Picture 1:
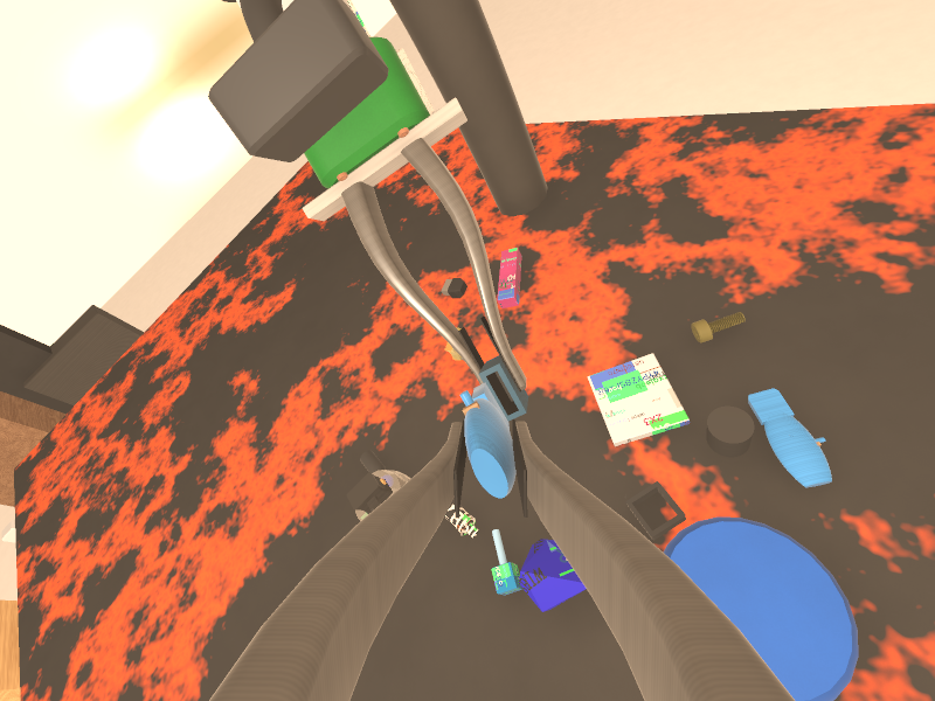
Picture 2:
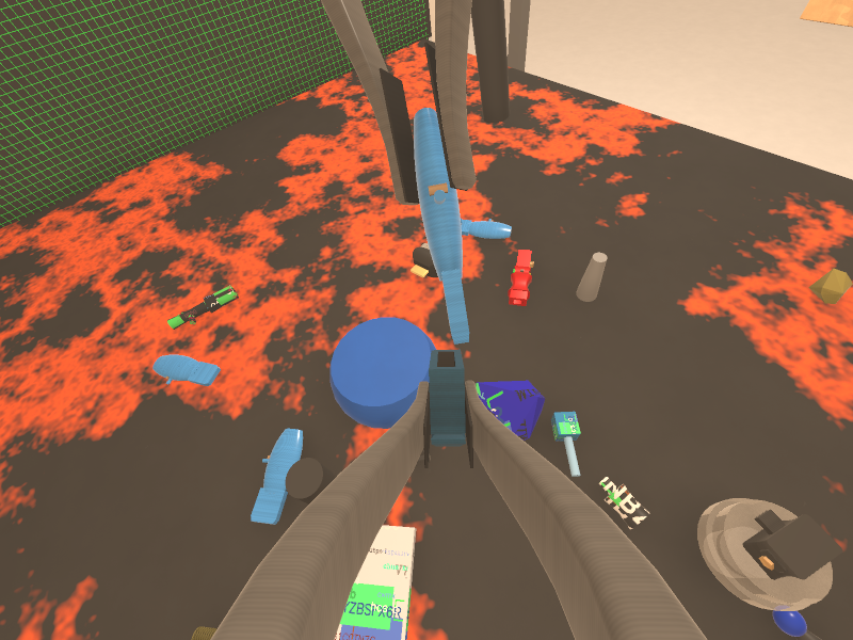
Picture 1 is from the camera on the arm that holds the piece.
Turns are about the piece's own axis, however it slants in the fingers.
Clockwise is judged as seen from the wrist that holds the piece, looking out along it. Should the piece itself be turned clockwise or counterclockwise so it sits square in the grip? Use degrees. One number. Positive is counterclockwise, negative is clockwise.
-28
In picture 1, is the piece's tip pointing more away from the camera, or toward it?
away
